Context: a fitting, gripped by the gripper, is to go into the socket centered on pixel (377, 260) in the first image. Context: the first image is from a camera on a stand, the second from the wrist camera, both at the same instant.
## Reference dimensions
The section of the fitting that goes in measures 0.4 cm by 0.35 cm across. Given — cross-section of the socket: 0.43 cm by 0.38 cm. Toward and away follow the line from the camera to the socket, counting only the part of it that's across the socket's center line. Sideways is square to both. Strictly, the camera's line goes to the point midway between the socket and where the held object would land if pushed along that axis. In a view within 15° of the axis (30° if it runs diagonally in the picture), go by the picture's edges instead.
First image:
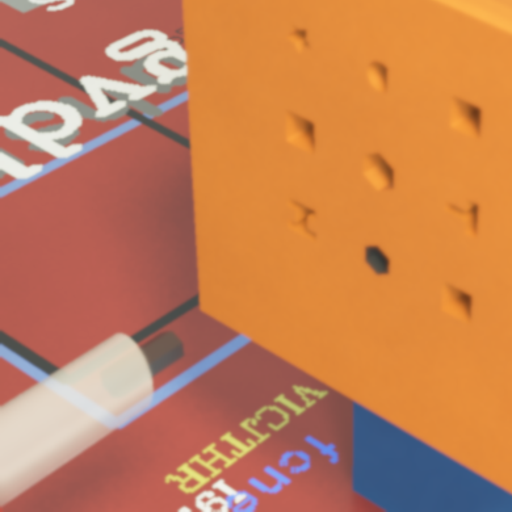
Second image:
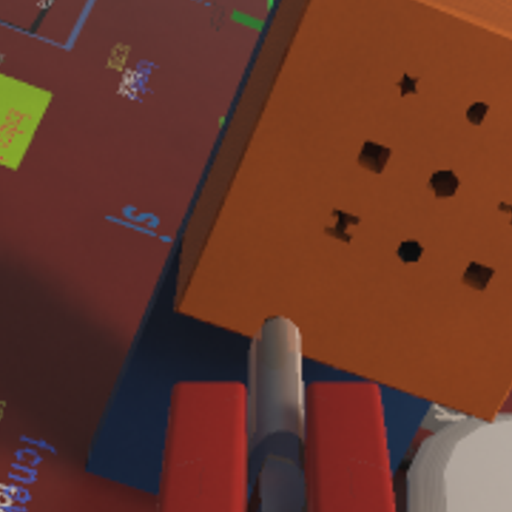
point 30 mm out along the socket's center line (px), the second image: (431, 344)
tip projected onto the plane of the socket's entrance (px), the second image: (273, 280)
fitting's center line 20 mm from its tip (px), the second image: (275, 397)
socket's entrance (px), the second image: (409, 251)
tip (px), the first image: (173, 343)
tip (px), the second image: (274, 326)
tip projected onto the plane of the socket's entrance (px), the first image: (266, 282)

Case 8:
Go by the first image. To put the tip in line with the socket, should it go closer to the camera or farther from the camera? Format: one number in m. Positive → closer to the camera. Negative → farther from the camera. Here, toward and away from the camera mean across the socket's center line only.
0.022

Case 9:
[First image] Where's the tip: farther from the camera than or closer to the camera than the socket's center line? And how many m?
0.022 m farther
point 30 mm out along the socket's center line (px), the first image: (185, 391)
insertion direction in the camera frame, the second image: [-0.01, -0.42, 0.91]

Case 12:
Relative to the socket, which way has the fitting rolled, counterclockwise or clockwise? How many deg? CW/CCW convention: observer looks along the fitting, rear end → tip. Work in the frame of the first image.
4 deg counterclockwise
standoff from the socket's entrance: 0.015 m
